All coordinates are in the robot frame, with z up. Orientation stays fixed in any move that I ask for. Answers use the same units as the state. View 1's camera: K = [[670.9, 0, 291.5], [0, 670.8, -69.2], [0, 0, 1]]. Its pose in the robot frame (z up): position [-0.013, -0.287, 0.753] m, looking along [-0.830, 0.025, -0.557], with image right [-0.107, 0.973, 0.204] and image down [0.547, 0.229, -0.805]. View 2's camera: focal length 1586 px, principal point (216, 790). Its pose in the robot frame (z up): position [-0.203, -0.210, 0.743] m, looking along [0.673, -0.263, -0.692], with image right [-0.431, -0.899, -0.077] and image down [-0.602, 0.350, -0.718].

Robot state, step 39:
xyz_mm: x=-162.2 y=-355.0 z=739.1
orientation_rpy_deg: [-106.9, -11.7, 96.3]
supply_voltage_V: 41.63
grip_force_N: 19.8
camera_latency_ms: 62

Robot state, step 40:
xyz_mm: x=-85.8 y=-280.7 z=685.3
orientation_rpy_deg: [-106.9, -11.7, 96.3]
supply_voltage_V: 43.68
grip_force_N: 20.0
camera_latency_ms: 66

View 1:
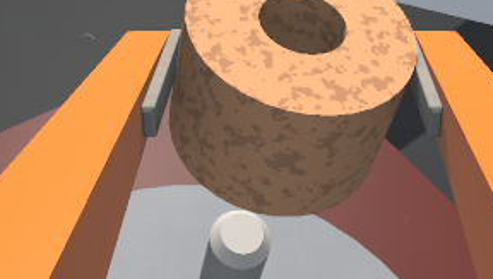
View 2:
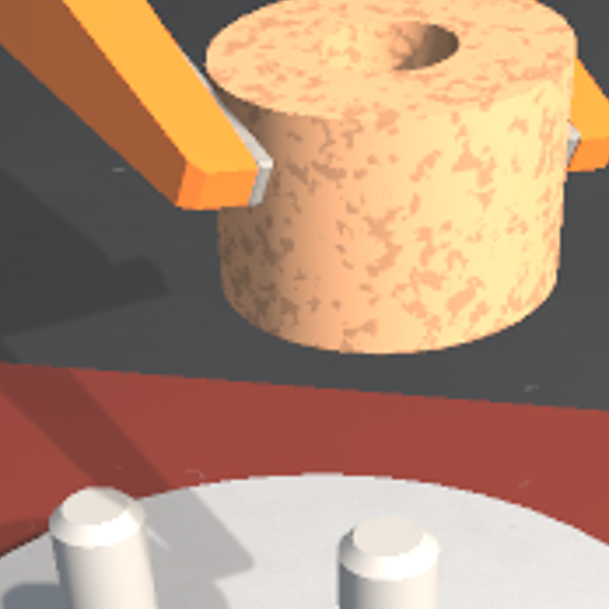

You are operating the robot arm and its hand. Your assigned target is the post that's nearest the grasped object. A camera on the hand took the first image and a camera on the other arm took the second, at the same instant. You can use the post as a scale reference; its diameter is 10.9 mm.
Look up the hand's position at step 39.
x=-162.2 y=-355.0 z=739.1

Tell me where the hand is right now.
x=-85.8 y=-280.7 z=685.3

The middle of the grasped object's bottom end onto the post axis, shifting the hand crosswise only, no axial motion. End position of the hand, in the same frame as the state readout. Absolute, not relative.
x=-85.8 y=-280.6 z=685.3
